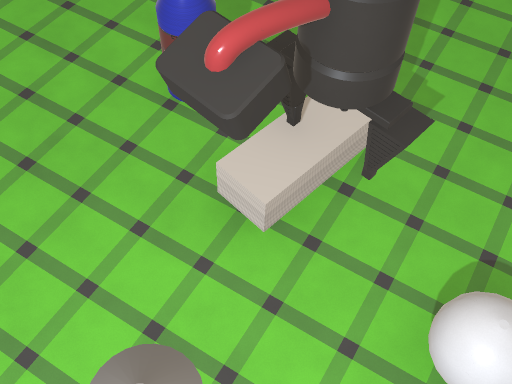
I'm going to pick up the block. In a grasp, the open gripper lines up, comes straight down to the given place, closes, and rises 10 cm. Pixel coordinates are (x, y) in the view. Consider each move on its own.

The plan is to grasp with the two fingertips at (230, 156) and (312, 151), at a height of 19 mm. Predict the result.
A finger hits the block on the way in.

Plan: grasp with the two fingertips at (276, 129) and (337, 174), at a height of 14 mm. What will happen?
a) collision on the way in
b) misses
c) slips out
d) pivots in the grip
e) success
e

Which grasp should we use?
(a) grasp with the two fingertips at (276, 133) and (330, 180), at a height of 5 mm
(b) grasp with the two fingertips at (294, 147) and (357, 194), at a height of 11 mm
(a)
